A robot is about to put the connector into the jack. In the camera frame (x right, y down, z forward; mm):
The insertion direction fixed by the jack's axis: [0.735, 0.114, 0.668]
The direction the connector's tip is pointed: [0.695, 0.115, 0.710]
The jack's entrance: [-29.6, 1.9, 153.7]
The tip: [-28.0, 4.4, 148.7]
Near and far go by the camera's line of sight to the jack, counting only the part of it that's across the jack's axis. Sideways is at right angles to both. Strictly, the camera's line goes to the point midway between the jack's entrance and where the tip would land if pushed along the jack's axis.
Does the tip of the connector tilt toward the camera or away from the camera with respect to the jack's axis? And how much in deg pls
Away, 3 degrees
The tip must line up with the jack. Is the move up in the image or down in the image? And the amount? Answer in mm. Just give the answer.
Up, 2.5 mm
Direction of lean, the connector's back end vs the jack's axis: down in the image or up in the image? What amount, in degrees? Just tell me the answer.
0 degrees
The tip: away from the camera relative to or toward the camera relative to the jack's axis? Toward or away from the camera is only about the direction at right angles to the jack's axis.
Toward
